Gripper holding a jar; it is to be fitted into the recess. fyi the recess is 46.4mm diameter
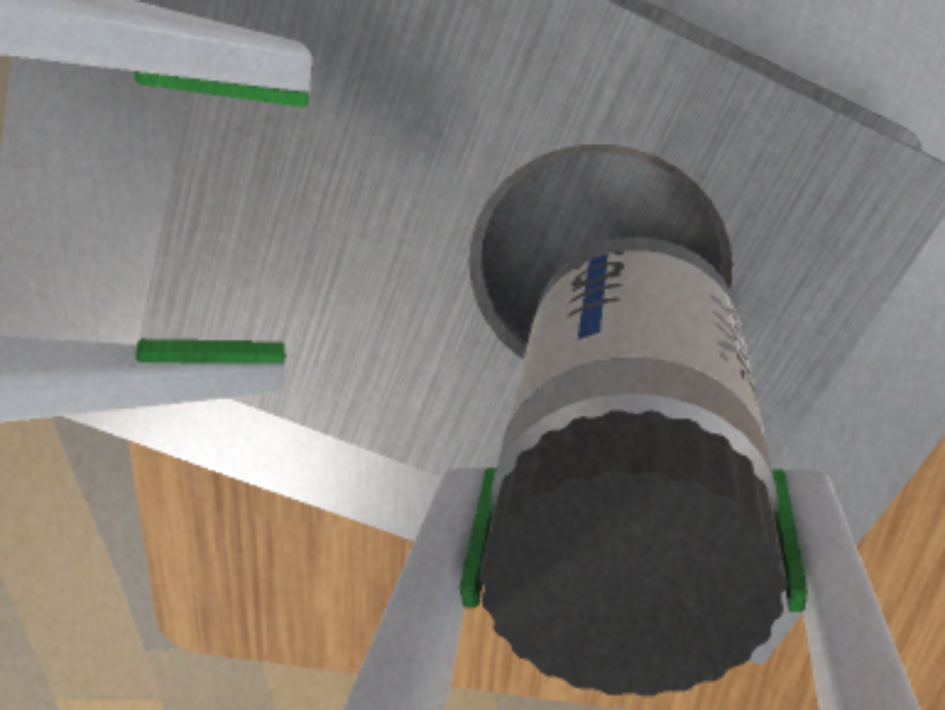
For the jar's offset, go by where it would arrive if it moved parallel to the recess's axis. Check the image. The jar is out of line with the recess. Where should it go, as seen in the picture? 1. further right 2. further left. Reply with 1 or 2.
2
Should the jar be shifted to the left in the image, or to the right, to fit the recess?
It should be shifted to the left.
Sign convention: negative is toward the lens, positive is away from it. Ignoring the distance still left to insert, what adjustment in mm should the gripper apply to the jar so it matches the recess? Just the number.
-9.4
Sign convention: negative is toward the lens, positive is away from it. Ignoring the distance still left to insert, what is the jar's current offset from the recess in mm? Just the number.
9.4
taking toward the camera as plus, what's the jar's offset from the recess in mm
-9.4 mm
